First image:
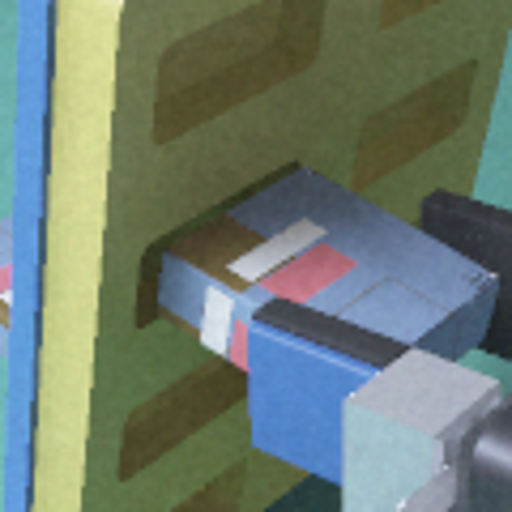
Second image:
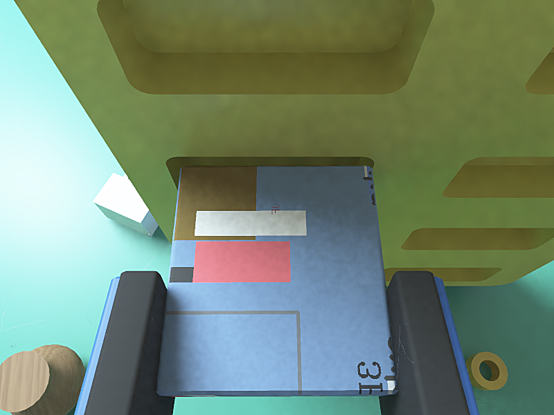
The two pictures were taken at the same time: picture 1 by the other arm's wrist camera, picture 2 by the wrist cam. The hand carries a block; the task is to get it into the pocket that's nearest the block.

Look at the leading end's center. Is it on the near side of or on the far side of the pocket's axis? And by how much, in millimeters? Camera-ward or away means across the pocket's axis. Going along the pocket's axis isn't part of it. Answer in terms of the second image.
Near side, 1 mm
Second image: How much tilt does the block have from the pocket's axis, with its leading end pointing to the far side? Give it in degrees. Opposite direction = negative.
0
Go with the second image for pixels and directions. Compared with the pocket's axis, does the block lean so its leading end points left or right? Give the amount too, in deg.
0 degrees
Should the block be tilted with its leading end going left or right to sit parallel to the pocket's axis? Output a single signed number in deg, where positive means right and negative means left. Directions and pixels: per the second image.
0
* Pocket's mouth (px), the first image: (220, 241)
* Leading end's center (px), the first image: (231, 236)
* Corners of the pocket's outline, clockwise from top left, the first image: (141, 248), (302, 154), (289, 236), (132, 335)
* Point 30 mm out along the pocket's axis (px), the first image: (359, 325)
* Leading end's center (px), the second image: (276, 181)
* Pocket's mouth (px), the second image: (270, 179)
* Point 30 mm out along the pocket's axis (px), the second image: (269, 317)
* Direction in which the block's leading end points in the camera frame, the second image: [0.00, -0.90, 0.43]
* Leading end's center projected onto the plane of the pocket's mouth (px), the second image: (276, 176)
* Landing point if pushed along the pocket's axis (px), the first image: (226, 233)
